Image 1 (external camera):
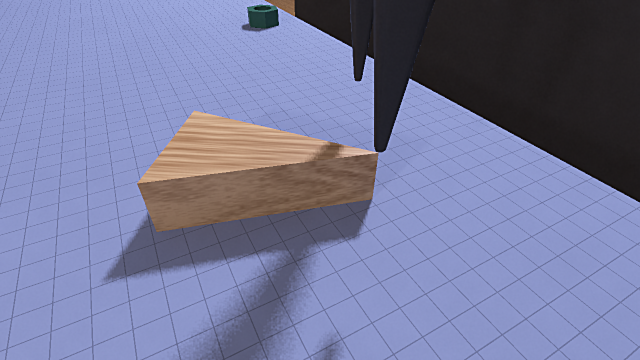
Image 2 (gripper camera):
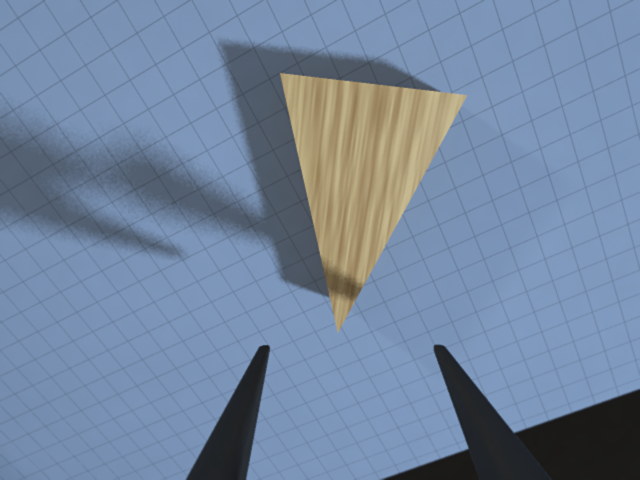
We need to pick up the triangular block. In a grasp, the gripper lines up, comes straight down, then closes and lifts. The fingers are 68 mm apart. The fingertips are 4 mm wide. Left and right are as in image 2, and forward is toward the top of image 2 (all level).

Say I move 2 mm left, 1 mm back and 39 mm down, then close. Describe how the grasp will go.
It's held firmly, and lifts cleanly.

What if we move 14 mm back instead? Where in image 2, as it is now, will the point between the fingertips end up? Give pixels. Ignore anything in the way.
(350, 374)

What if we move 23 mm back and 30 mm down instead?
(346, 349)

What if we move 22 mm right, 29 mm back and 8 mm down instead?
(397, 391)

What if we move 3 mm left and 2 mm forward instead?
(344, 343)

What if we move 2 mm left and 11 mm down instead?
(346, 332)

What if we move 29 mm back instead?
(349, 404)
